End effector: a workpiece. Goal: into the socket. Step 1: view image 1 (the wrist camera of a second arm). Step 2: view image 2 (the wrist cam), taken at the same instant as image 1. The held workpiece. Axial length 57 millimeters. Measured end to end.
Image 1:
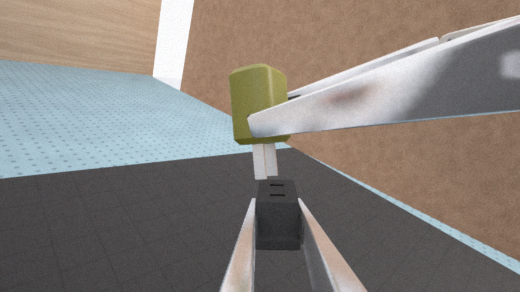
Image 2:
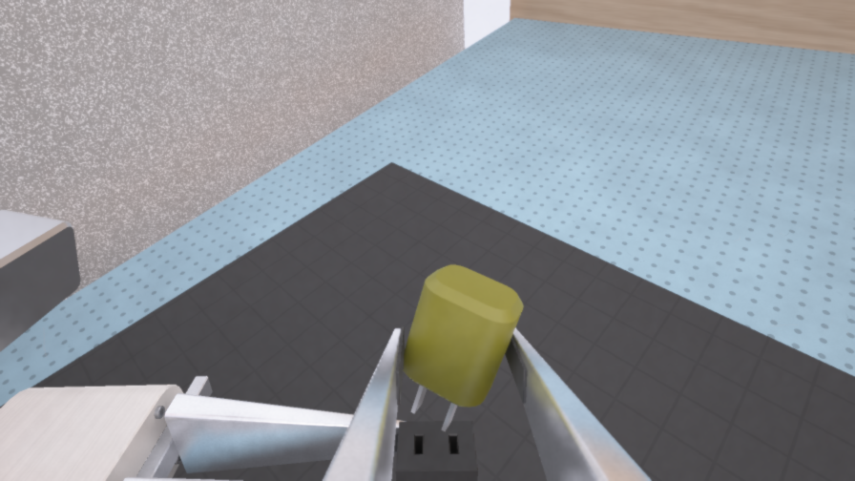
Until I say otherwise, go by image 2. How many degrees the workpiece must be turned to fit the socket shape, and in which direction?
26.5° counterclockwise
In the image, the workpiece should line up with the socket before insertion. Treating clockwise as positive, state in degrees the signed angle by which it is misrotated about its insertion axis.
+26.5°
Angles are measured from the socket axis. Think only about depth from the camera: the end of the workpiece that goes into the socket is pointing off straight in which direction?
Toward the camera
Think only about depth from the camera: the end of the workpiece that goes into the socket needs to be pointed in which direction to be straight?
Away from the camera
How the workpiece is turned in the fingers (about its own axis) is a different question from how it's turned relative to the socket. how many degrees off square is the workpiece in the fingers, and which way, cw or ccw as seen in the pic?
26.2° cw
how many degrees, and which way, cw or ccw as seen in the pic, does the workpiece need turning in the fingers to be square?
26.2° ccw
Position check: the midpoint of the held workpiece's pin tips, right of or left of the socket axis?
Left
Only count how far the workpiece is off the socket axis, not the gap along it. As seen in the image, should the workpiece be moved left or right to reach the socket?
Right
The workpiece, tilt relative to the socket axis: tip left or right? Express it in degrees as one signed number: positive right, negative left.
-15.9
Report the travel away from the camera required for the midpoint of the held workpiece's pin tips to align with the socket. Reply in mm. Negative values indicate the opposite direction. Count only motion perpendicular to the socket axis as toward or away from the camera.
-5.6
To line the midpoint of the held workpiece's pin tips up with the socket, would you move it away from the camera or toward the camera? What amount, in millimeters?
Toward, 5.6 mm
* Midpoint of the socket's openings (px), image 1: (277, 189)
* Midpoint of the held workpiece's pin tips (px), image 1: (266, 177)
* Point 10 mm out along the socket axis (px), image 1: (277, 172)
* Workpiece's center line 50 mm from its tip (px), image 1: (258, 84)
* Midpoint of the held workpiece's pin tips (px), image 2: (431, 417)
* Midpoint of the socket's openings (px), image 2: (436, 443)
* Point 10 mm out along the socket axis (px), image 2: (436, 425)
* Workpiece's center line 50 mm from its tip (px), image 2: (471, 303)
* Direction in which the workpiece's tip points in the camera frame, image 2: [-0.26, 0.90, 0.36]
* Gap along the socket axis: 7.4 mm
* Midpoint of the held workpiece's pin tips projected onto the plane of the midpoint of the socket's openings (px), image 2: (431, 430)
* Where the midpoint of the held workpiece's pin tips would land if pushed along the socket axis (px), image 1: (266, 190)
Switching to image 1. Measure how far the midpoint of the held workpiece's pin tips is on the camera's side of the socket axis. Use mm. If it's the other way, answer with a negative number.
1.9
